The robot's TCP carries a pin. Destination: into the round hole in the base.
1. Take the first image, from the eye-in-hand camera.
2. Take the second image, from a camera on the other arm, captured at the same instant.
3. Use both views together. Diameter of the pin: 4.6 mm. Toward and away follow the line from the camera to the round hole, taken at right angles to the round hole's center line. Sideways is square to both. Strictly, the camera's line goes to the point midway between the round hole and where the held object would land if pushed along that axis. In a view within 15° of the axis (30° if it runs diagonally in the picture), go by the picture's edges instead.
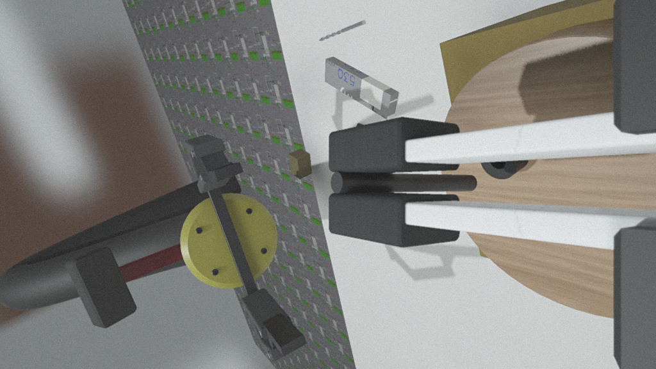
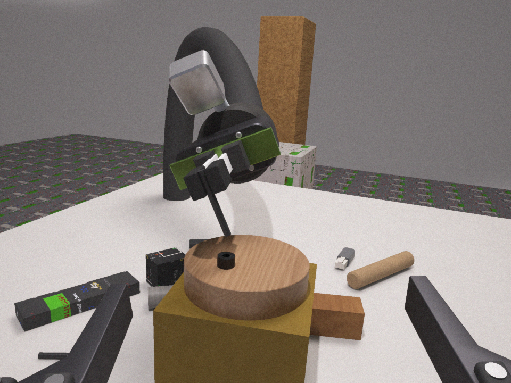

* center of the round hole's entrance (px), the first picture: (497, 161)
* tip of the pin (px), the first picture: (470, 183)
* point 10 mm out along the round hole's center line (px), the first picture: (478, 174)
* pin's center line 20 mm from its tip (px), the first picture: (419, 182)
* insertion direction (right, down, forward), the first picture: [0.77, -0.41, 0.49]
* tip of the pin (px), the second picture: (227, 235)
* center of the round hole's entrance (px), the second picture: (226, 255)
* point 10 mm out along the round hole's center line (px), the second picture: (226, 241)
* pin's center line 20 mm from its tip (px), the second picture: (216, 206)
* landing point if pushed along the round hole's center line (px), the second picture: (227, 255)
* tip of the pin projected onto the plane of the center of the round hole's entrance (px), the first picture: (498, 163)
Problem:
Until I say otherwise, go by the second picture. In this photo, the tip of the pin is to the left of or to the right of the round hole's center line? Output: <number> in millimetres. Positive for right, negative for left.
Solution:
+0.6
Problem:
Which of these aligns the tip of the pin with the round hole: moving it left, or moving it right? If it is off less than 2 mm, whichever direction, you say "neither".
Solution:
neither
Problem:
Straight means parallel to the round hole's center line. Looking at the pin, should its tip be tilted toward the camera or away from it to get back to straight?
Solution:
away
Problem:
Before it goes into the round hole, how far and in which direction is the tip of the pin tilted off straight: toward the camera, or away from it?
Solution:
3.6° toward the camera
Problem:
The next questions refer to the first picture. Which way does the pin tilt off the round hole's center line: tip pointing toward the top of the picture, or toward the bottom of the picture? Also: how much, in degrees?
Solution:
21.0 deg down
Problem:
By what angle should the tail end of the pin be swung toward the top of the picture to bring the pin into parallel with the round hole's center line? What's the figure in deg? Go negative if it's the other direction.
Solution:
-21.0
